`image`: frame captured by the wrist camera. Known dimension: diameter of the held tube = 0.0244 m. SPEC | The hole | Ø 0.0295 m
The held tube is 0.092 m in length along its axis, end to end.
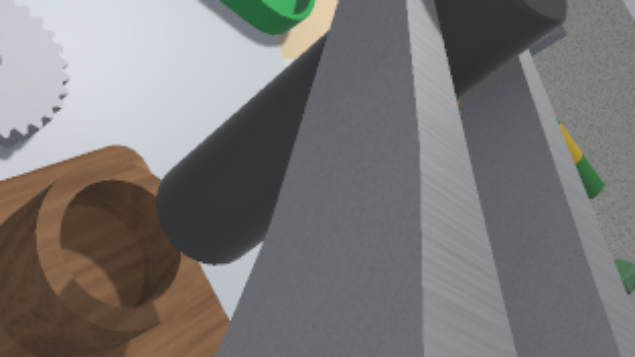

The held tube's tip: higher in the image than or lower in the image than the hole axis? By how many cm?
Lower, 0.46 cm
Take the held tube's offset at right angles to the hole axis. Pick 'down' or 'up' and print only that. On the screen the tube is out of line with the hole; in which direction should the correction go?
up
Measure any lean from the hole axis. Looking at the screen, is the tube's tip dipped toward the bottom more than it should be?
Yes
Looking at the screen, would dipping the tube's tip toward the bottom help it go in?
No
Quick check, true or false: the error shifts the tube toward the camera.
False
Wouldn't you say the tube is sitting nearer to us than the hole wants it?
No
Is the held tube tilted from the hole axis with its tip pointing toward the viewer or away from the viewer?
Away
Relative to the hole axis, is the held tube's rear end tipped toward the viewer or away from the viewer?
Toward
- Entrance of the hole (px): [124, 241]
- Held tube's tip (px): [208, 211]
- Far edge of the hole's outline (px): [169, 212]
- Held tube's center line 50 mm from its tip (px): [356, 92]
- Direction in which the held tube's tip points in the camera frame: [-0.70, 0.55, 0.45]
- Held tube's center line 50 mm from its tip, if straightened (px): [376, 104]
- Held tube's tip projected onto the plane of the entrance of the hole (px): [149, 248]
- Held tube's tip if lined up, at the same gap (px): [183, 202]
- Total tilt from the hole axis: 6 degrees
